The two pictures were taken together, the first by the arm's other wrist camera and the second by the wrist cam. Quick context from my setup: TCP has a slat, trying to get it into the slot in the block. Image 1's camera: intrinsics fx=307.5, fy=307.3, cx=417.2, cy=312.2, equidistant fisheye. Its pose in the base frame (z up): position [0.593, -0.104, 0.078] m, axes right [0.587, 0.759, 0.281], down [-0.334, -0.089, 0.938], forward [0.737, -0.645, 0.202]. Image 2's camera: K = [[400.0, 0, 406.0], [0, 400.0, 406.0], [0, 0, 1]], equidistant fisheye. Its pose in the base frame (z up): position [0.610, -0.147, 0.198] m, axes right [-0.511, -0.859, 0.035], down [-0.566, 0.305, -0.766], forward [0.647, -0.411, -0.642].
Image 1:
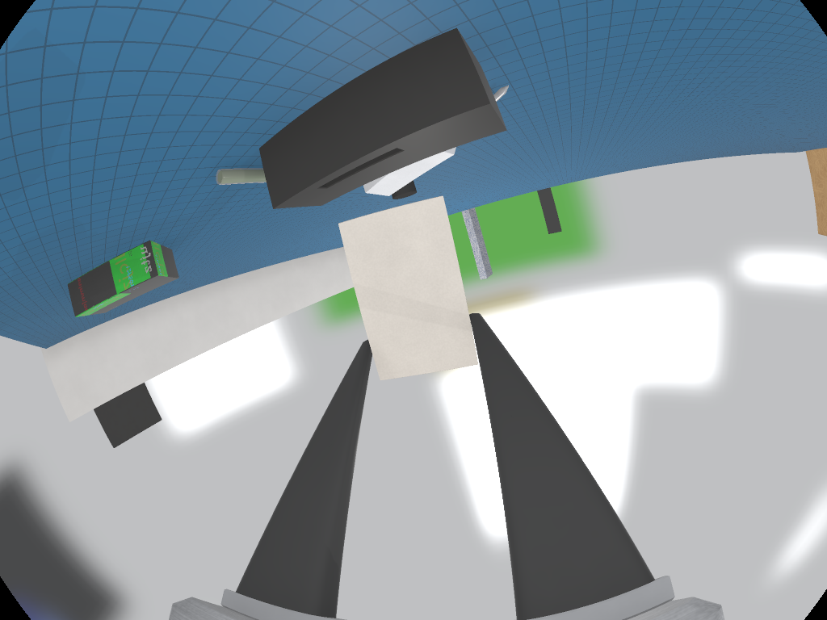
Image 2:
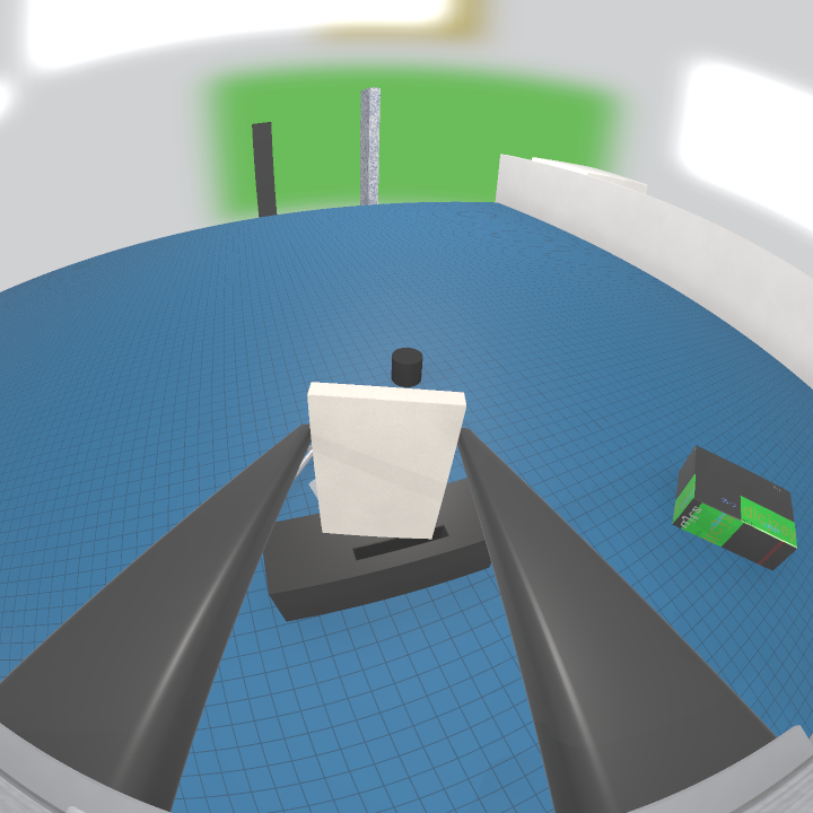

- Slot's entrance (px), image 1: (357, 169)
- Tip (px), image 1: (390, 209)
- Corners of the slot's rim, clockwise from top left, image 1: (318, 188), (396, 148), (403, 150), (326, 188)
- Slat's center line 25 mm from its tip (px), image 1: (404, 268)
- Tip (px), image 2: (377, 530)
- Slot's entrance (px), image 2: (401, 542)
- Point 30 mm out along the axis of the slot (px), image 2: (403, 505)
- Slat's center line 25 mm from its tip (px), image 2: (379, 493)
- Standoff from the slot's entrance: 23.5 mm
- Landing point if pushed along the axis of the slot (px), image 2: (378, 558)
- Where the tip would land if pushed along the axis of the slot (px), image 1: (374, 157)
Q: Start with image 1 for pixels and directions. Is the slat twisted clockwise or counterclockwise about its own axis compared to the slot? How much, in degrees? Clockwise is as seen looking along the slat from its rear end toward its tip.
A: 18° clockwise
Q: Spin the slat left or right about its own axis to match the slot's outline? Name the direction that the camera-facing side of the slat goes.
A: Left
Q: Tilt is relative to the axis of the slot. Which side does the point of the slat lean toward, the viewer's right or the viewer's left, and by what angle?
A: The viewer's right, 3°
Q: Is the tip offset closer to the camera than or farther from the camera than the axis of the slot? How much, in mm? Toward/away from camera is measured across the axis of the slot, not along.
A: 10.5 mm closer
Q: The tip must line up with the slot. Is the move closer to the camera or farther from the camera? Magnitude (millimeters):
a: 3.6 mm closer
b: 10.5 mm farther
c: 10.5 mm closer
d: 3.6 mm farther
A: b
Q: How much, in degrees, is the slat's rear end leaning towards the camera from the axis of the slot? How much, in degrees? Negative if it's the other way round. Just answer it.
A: -1
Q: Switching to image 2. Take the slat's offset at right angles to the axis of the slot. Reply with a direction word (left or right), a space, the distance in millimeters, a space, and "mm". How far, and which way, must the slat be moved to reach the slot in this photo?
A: right 10.4 mm
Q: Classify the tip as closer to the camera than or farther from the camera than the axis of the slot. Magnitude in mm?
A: 8.4 mm closer
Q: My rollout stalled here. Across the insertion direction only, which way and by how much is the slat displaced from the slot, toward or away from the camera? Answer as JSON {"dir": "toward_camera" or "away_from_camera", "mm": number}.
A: {"dir": "toward_camera", "mm": 8.4}
